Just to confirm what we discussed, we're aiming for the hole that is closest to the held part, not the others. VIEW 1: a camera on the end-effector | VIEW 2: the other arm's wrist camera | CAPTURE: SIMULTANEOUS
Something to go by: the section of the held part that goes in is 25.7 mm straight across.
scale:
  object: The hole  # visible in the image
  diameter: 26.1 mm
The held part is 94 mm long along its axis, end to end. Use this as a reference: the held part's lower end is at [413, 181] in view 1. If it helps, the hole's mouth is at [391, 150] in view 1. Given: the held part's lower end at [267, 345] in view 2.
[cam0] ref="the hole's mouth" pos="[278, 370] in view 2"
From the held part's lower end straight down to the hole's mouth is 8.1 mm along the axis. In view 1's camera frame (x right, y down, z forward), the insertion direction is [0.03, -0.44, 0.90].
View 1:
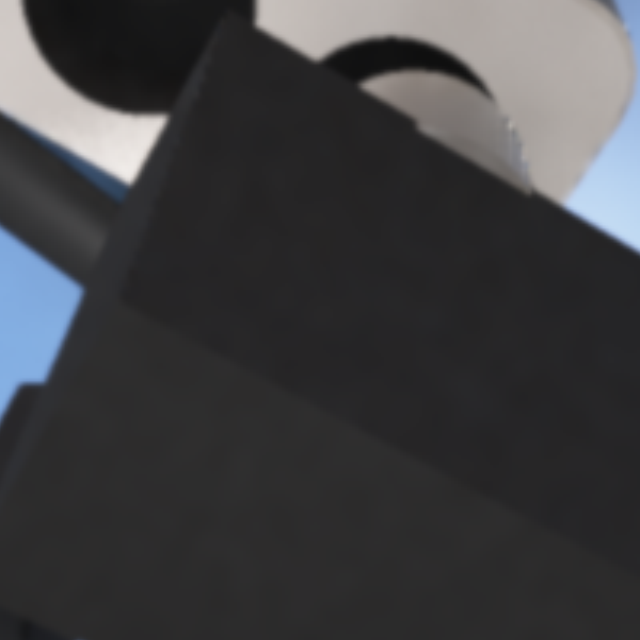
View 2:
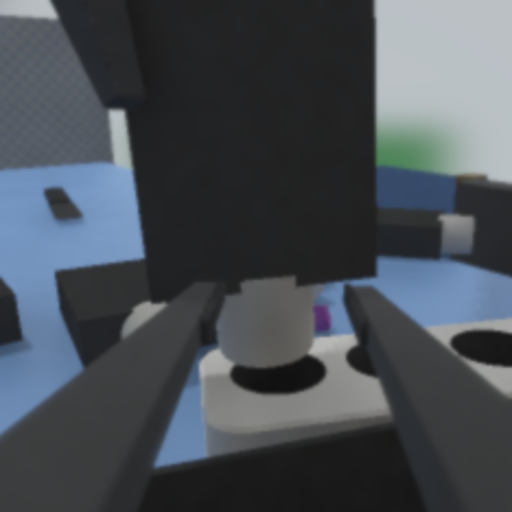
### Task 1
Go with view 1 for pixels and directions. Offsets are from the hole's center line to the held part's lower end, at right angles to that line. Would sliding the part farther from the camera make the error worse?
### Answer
Yes
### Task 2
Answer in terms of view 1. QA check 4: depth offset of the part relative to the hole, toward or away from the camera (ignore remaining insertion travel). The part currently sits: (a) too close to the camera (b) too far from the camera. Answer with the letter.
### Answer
b
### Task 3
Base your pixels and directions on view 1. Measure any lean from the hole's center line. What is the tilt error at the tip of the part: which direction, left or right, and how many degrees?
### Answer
Left, 2°
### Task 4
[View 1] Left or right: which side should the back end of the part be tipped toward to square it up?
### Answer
Left
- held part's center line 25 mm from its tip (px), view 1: [417, 260]
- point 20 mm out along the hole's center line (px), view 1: [384, 203]
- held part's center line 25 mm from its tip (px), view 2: [260, 257]
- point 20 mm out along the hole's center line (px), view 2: [277, 303]
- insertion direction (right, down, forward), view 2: [0.00, 0.95, 0.30]
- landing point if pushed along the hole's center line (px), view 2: [267, 372]
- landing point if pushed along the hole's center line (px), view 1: [415, 160]
